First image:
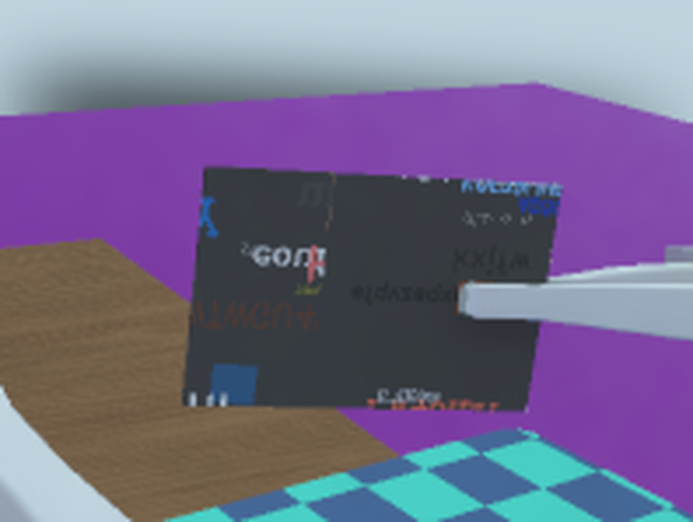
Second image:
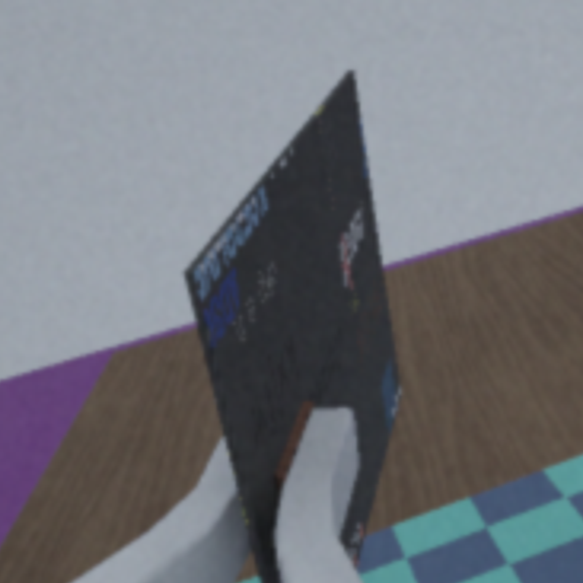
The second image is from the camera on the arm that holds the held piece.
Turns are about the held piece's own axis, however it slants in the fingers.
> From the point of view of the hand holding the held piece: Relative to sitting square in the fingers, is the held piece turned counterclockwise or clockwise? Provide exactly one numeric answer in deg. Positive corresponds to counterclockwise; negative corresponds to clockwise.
+4
